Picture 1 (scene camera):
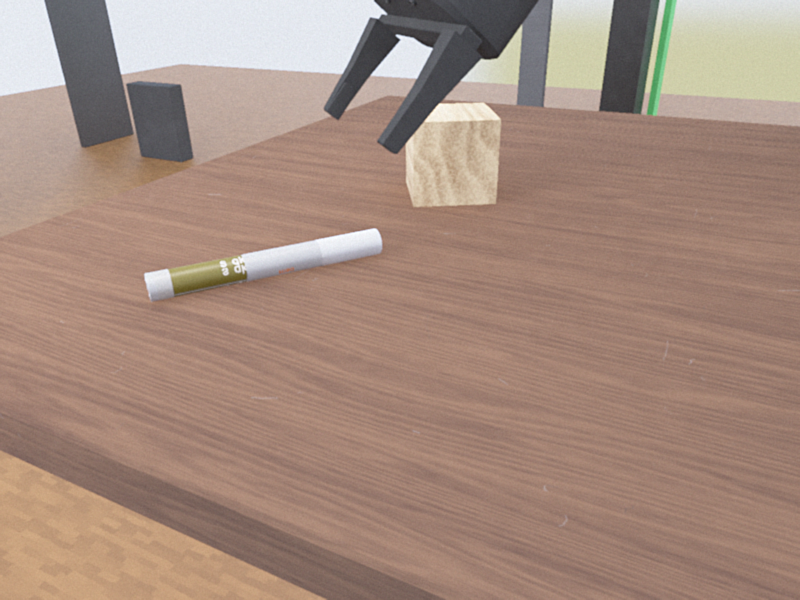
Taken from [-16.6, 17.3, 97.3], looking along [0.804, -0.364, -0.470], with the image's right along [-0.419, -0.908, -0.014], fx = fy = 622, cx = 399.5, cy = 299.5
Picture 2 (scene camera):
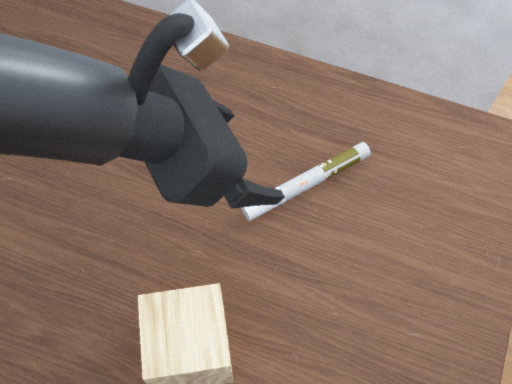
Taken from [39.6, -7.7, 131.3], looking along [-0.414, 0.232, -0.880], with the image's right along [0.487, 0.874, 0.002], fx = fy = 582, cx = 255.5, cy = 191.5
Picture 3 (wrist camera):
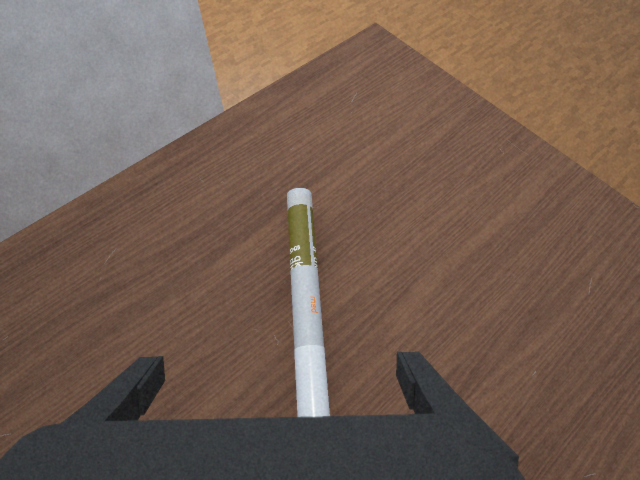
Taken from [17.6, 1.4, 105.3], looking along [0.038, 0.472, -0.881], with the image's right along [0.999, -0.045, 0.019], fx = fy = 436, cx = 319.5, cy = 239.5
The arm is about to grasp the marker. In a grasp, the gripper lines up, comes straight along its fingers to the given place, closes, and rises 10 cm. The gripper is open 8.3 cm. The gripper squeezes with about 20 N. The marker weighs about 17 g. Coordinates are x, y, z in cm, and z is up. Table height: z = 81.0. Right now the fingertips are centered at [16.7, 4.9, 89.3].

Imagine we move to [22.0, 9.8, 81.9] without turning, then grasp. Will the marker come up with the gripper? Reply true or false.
false

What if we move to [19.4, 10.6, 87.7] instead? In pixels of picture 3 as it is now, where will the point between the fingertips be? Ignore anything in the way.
[344, 243]
